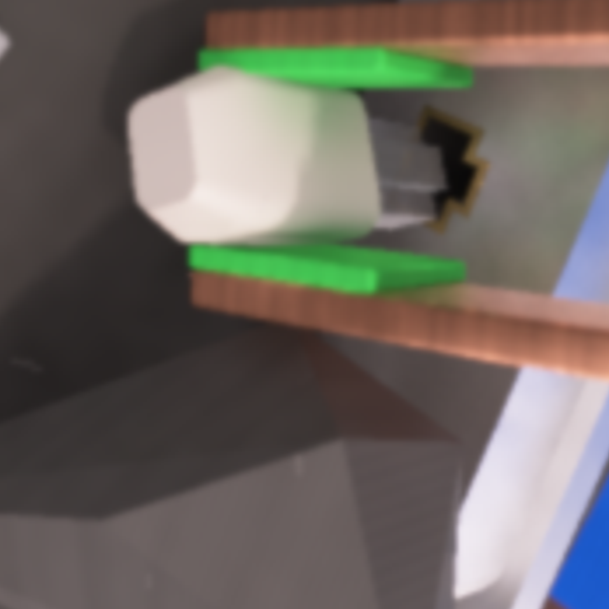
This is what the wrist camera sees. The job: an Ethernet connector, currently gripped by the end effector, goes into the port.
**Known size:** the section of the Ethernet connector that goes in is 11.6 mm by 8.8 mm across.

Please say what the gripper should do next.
Swing the Ethernet connector's back end 2° toward the camera, pivoting on its tip. Turn it 37° clockwise, as seen from its back end. Move the Ethernet connector 2 mm up in the image and 3 mm toward the camera. Then push it straight in.
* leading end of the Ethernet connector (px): (405, 177)
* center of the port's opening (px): (434, 168)
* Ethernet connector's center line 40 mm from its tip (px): (176, 150)
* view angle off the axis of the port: 31°
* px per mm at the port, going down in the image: 8.0
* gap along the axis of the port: 2 mm
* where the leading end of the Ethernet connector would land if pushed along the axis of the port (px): (414, 178)
